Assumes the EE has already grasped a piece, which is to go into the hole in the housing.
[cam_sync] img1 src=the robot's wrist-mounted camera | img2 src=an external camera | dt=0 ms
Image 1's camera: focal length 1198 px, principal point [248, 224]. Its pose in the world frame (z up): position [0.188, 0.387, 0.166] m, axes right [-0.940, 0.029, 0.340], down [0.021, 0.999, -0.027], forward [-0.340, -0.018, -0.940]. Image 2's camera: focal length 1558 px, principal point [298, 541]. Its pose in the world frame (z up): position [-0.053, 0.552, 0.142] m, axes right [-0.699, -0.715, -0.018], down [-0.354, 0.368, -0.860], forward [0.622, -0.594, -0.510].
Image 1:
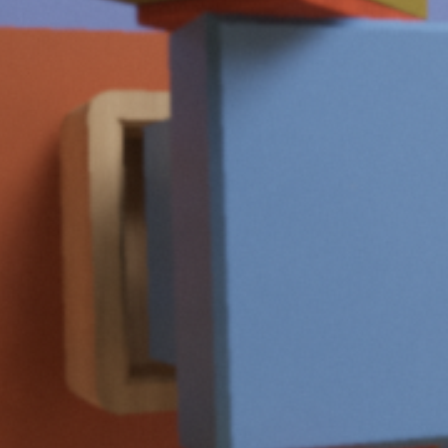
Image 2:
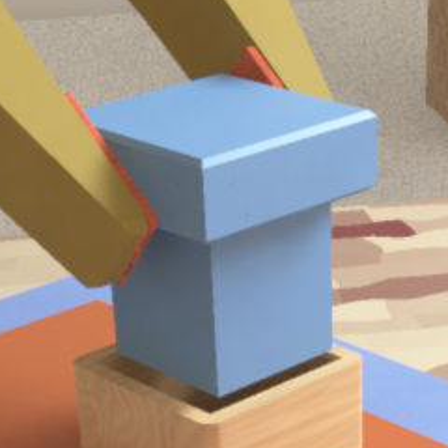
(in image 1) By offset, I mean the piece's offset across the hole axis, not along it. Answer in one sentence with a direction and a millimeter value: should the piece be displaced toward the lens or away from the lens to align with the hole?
It should be displaced 1 mm toward the lens.
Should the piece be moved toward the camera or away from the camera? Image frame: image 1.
toward the camera
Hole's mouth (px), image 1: [245, 248]
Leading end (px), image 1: [254, 239]
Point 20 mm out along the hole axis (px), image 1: [309, 246]
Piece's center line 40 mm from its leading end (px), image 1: [409, 233]
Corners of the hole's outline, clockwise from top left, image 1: [123, 125], [352, 127], [360, 363], [130, 378]
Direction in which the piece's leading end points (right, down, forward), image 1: [-0.34, 0.02, 0.94]
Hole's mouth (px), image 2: [217, 359]
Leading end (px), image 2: [224, 350]
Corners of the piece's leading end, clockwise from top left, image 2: [116, 352], [229, 309], [332, 349], [218, 397]
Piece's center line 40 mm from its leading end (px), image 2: [213, 123]
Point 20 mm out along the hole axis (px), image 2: [212, 250]
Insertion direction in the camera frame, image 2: [0.02, 0.86, 0.51]
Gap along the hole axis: 1 mm
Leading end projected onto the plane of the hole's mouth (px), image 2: [224, 358]
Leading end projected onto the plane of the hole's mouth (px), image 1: [250, 239]
